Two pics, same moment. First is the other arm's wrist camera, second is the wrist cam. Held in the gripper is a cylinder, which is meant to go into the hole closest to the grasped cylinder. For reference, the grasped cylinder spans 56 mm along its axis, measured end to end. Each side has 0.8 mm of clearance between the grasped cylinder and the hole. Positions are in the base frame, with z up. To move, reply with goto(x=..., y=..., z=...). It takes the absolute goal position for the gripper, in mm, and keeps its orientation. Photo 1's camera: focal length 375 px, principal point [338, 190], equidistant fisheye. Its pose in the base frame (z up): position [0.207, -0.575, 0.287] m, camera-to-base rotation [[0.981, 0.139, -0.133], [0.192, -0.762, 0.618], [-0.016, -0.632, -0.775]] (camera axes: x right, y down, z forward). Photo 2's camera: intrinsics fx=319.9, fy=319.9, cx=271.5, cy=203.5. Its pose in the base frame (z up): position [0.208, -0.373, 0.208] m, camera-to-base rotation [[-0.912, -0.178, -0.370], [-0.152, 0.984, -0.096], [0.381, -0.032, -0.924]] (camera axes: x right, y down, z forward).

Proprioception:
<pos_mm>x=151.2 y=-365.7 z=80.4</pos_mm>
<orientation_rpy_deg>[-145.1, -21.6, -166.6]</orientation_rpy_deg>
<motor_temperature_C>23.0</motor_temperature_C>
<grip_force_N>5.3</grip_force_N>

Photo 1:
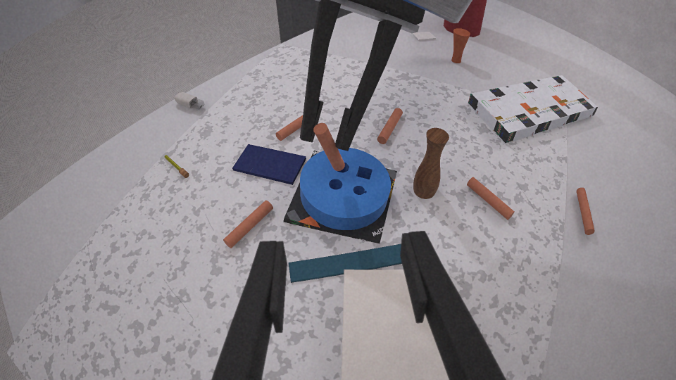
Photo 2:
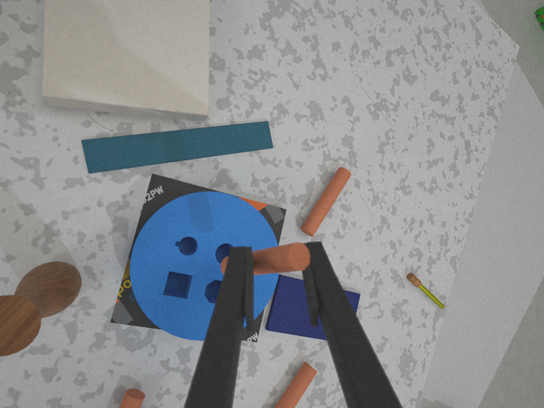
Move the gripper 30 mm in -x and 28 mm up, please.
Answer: goto(x=121.2, y=-365.7, z=108.4)

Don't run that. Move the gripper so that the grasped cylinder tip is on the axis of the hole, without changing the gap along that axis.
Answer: goto(x=150.6, y=-370.3, z=80.4)
